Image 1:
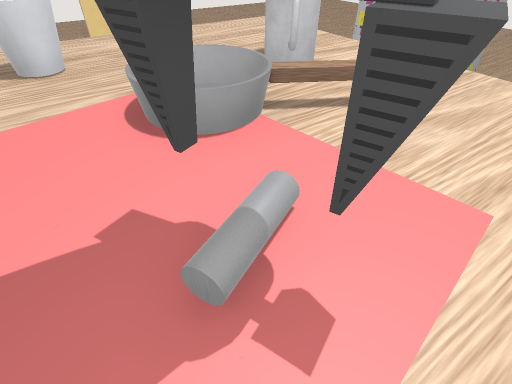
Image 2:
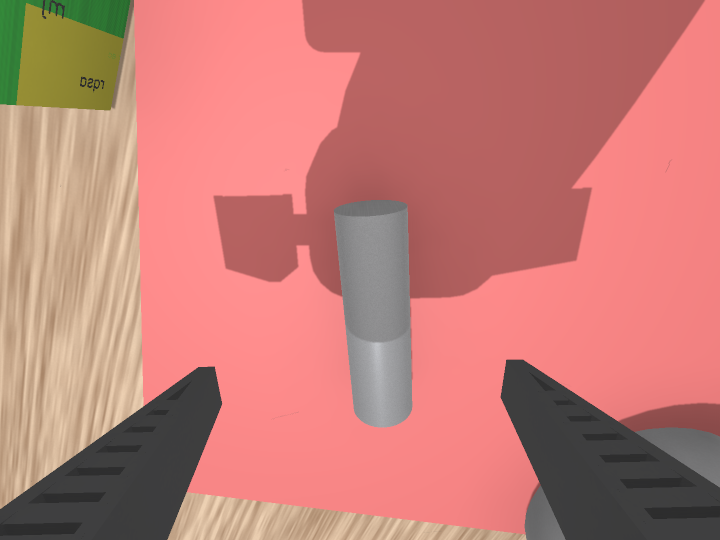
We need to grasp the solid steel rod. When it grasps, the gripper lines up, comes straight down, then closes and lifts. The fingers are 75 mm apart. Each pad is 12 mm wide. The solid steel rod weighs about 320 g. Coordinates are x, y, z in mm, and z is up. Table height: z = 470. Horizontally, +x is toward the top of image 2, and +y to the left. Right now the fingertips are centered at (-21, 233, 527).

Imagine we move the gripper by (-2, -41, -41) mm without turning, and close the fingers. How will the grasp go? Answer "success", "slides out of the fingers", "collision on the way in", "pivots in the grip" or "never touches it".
collision on the way in
